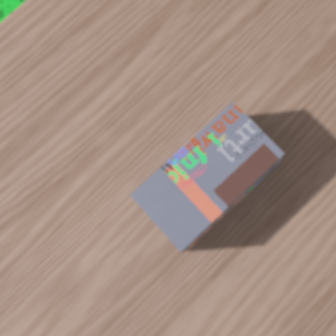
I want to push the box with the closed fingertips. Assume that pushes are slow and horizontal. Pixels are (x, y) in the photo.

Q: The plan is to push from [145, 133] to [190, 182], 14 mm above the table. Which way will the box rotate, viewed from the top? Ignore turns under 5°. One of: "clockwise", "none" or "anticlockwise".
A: anticlockwise
